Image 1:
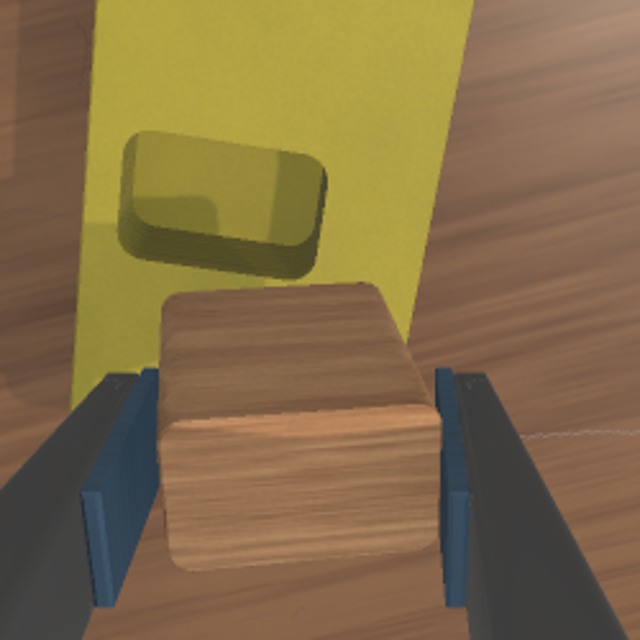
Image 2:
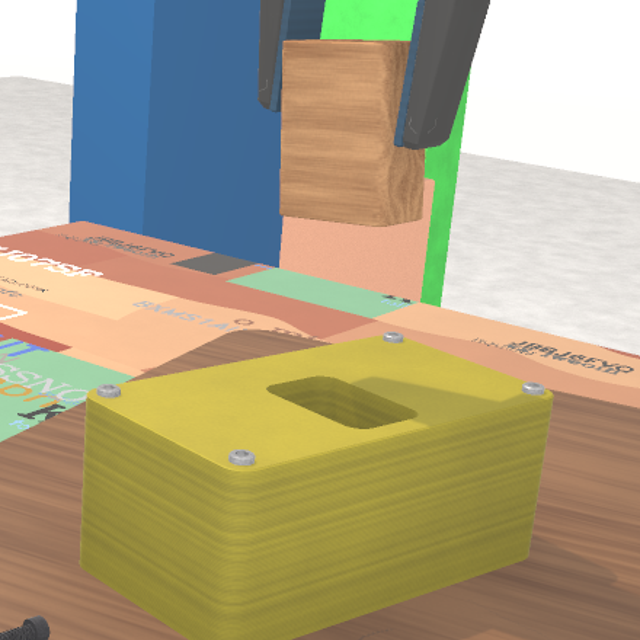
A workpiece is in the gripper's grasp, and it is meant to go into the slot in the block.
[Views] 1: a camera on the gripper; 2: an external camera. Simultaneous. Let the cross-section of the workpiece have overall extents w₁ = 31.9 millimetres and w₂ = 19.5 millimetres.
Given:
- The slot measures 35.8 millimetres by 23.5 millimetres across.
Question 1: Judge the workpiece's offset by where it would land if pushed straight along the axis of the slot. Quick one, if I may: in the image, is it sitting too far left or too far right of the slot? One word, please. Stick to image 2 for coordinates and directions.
left
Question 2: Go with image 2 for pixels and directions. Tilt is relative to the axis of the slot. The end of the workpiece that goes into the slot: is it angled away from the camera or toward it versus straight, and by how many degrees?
Toward the camera, 3.5°
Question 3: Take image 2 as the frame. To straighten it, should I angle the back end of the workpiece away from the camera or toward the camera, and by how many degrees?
Toward the camera, 3.5 degrees
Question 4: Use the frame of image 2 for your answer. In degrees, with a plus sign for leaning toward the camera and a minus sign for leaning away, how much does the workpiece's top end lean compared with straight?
-3.5°
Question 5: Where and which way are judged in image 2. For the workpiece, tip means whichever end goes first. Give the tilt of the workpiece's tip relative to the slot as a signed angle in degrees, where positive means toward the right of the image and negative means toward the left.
+4.0°
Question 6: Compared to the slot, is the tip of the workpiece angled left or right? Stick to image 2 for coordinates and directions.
Right.
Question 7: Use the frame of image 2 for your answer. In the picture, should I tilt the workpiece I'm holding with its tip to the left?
Yes
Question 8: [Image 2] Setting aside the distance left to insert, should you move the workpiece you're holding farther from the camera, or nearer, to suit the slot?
Nearer
